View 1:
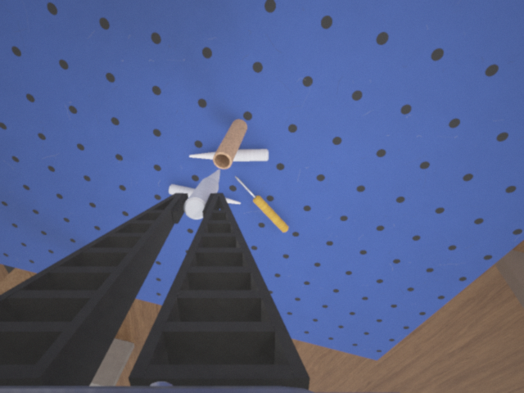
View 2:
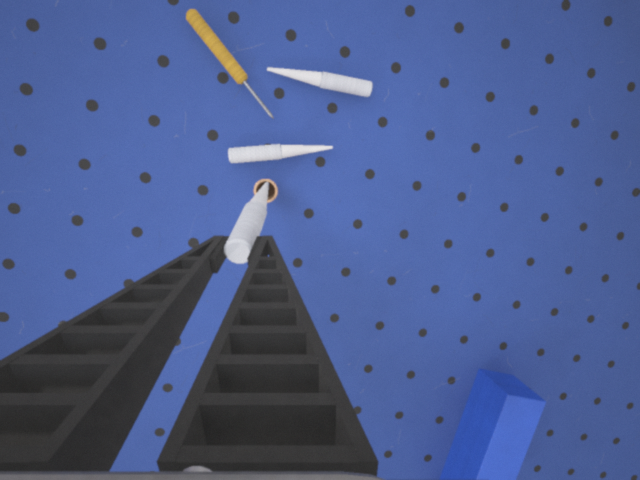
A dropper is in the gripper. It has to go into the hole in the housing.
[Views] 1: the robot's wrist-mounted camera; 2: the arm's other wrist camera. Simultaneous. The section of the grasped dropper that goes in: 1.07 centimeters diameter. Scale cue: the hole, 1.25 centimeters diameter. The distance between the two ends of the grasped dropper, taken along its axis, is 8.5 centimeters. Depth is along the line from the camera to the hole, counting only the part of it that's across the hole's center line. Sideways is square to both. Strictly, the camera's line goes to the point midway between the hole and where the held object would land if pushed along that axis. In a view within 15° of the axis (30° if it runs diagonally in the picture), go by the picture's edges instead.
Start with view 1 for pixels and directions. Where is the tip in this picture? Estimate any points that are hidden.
(219, 170)
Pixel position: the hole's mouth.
(222, 161)
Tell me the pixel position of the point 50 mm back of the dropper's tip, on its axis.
(207, 189)
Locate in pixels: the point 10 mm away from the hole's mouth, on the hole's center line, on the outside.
(218, 167)
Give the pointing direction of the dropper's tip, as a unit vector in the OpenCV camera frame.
[-0.01, -0.32, 0.95]
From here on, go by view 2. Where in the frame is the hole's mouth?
(265, 190)
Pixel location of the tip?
(267, 183)
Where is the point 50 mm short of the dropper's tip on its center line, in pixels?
(253, 217)
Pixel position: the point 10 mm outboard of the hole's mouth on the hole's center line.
(265, 191)
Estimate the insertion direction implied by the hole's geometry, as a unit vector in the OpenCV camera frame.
[-0.14, -0.17, 0.98]
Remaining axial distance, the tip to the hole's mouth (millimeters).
7.2 mm
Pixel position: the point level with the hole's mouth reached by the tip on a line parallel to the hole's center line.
(267, 183)
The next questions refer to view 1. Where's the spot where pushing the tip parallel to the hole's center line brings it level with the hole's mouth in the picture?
(221, 166)
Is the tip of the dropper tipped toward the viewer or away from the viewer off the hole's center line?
Away
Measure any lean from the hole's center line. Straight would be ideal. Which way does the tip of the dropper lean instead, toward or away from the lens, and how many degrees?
Away from the lens, 21°
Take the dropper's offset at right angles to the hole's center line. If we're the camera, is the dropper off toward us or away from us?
away from us
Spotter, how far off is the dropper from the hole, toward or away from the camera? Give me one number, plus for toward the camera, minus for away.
-4.9 mm
